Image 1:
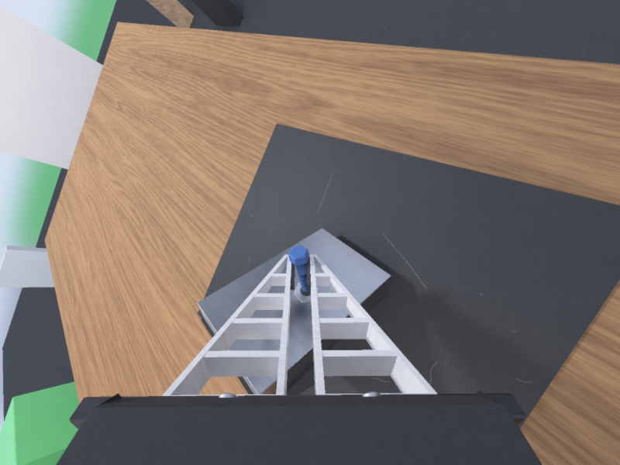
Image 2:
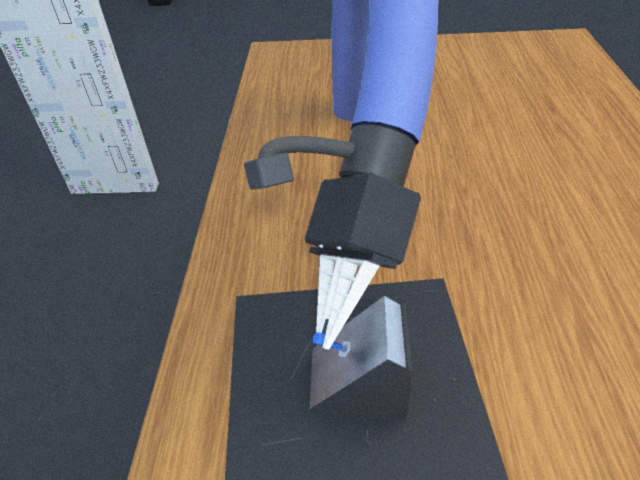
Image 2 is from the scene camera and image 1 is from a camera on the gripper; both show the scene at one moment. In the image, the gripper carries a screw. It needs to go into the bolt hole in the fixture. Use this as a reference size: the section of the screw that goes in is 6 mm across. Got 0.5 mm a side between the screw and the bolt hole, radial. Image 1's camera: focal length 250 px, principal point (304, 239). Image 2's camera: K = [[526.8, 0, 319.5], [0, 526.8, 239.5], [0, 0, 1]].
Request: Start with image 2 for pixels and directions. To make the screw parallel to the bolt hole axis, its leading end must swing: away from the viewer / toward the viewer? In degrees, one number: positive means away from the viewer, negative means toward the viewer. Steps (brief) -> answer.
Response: Leading end at (341, 347)
20 mm back along its center line: (324, 340)
If it were straight, that would be at (323, 338)
The difference has a component of 1.9 px toward the viewer
At about 0.56 px/mm, that's 1.9 / 0.56 = 3.4 mm
Its tail end leans asin(3.4 / 20) = 10° that way, so its leading end points away from the viewer
Answer: -10
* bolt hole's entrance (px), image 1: (306, 290)
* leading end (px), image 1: (306, 287)
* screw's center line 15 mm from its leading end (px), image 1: (302, 270)
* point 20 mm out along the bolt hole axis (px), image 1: (307, 268)
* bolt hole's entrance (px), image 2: (343, 348)
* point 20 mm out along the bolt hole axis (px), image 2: (325, 339)
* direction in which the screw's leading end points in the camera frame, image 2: [0.73, 0.40, 0.55]
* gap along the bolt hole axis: 2.7 mm
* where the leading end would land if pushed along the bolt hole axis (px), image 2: (343, 348)
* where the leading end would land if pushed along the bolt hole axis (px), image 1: (306, 290)
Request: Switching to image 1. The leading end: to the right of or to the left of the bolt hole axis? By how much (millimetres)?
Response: 0.0 mm
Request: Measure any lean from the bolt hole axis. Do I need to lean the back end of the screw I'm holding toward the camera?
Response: Yes.
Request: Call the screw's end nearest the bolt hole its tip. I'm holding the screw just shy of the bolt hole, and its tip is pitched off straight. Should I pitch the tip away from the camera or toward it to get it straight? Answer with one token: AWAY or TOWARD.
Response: AWAY
